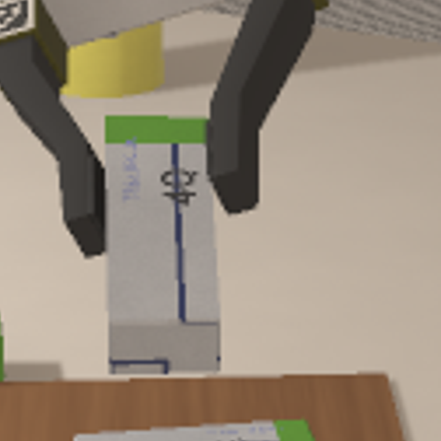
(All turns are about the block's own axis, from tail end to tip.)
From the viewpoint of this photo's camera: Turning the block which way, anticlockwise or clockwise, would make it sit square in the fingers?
anticlockwise

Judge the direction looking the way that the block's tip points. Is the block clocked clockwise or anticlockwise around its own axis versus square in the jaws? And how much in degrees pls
22° anticlockwise

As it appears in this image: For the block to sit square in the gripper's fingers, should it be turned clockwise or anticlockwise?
anticlockwise

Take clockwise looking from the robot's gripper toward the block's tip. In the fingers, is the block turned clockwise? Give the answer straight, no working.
no
